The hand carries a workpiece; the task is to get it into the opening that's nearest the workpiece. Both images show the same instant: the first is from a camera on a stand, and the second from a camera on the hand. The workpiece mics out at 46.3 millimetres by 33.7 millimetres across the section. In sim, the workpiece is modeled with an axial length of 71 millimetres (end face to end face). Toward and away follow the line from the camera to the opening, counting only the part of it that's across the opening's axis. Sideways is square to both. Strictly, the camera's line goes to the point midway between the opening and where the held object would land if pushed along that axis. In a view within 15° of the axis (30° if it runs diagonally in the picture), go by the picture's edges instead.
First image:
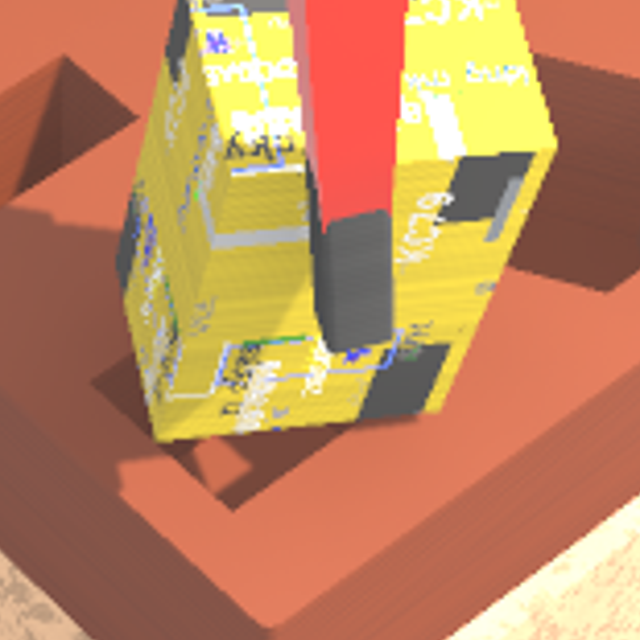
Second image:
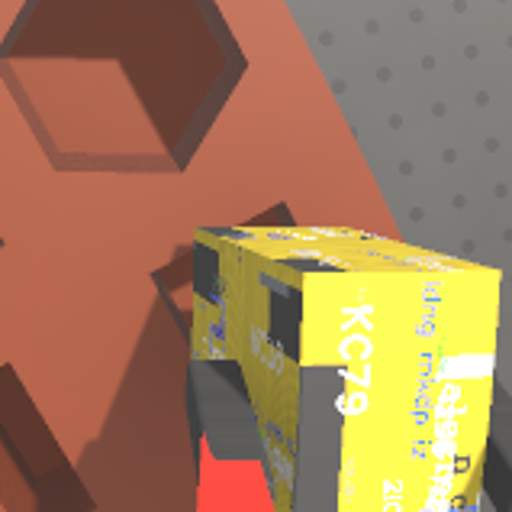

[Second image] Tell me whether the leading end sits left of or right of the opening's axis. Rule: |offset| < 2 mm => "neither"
neither
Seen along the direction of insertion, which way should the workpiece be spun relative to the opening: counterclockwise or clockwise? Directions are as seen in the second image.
It should be spun counterclockwise.
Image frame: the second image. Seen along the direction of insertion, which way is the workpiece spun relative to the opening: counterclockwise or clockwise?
It's spun clockwise.
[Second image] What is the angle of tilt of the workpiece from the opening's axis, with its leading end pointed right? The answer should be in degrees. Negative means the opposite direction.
-9
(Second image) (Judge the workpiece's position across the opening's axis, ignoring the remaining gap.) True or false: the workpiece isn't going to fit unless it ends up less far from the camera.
False
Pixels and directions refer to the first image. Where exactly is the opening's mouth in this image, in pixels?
[267, 371]
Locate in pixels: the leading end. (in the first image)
[275, 337]
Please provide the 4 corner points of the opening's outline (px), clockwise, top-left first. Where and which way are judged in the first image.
[88, 381], [301, 238], [446, 360], [231, 512]
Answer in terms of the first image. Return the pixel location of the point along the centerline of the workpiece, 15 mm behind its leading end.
[293, 285]
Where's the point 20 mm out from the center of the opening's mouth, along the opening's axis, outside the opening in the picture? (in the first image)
[276, 290]
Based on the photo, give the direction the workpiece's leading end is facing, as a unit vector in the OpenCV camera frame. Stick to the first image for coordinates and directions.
[-0.09, 0.39, 0.92]
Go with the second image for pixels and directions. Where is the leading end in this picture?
[265, 331]
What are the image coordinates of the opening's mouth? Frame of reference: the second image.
[263, 326]
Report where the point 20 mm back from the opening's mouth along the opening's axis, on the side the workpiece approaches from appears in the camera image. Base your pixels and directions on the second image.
[278, 352]
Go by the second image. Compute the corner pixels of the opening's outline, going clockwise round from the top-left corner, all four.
[148, 273], [284, 200], [371, 376], [242, 445]
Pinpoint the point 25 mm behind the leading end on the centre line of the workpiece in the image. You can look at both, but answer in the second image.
[303, 356]
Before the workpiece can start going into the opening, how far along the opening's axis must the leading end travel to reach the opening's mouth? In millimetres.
8 mm
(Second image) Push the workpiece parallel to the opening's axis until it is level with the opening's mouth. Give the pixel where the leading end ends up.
[260, 322]
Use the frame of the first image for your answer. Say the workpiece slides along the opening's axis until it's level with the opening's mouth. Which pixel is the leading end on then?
[272, 367]
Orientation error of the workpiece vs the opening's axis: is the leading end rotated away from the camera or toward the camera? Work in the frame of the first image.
Away
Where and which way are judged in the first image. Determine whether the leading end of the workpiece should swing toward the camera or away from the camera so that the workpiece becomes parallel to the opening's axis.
Toward
